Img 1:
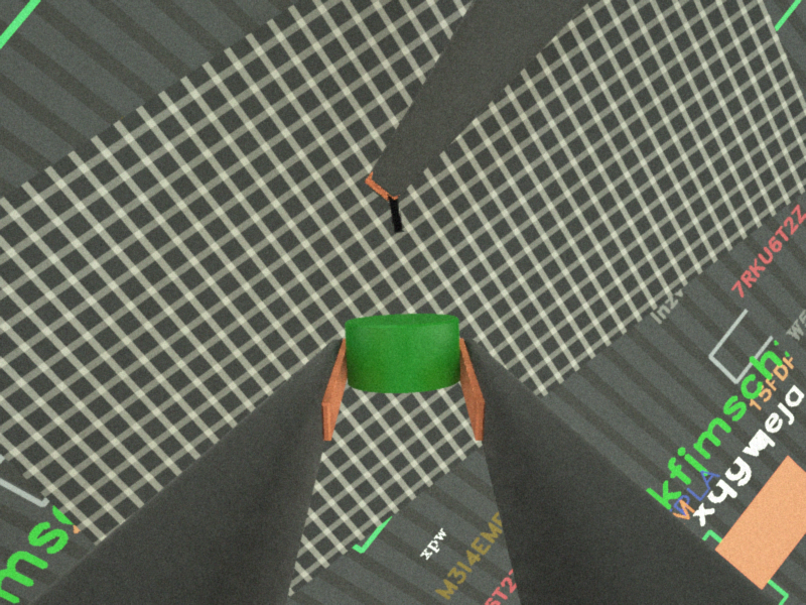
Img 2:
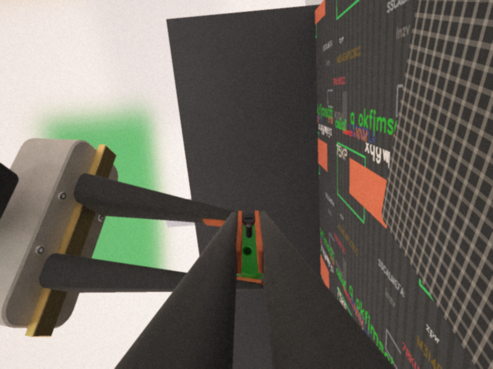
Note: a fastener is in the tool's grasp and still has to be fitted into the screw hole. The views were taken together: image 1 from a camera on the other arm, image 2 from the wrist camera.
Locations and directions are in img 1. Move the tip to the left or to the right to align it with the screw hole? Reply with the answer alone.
Right

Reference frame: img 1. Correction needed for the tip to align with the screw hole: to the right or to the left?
Right

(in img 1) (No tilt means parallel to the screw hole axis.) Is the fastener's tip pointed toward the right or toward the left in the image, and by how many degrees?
Toward the right, 7°

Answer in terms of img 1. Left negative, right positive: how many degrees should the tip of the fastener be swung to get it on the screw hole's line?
-7°

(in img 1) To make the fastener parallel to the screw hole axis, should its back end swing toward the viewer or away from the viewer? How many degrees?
3 deg away
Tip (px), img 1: (398, 232)
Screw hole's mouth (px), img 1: (409, 319)
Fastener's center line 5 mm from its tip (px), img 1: (395, 212)
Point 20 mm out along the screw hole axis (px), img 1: (406, 240)
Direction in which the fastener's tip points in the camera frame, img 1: [0.17, 0.98, 0.13]
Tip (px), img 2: (249, 235)
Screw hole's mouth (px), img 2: (247, 250)
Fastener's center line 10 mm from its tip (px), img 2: (248, 226)
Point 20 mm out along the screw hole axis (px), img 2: (248, 240)
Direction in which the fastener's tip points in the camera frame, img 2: [0.02, 0.54, 0.84]
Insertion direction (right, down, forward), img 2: [-0.02, 0.42, 0.91]
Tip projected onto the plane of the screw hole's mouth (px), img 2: (248, 247)
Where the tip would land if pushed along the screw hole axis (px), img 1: (402, 319)
